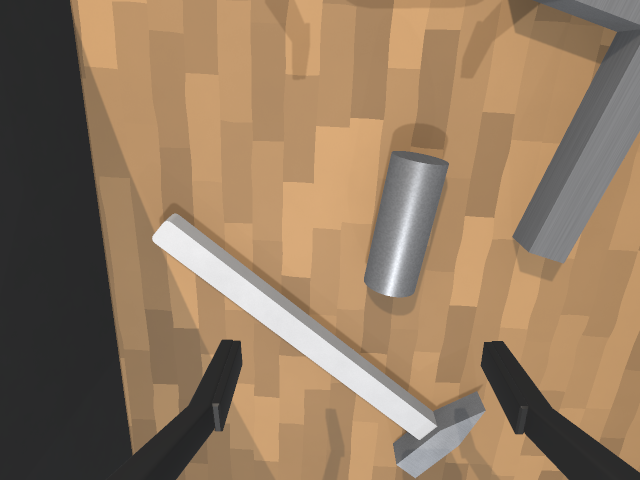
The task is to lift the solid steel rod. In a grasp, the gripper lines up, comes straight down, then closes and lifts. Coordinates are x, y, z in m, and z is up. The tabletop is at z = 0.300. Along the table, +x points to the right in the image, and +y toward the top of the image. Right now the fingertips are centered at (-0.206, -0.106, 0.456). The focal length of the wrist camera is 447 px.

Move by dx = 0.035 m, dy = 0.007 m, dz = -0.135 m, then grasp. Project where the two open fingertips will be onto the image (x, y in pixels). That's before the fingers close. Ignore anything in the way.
(340, 208) and (470, 207)

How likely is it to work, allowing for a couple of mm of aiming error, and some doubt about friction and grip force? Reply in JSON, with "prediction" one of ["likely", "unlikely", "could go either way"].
{"prediction": "could go either way"}

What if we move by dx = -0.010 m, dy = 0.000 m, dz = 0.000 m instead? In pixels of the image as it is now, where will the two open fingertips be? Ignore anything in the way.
(210, 351) and (449, 352)

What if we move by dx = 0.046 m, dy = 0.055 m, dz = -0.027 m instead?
(383, 167) and (618, 166)

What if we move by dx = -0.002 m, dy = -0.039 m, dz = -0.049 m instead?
(262, 359) and (431, 360)

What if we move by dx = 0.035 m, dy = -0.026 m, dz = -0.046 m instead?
(343, 339) and (520, 340)

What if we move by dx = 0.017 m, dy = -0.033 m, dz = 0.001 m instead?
(296, 435) and (520, 437)

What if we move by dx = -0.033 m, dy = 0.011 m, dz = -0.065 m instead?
(194, 245) and (365, 245)

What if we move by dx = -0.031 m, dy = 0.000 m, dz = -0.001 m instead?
(148, 349) and (384, 350)

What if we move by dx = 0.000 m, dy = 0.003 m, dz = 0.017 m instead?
(230, 378) and (501, 380)
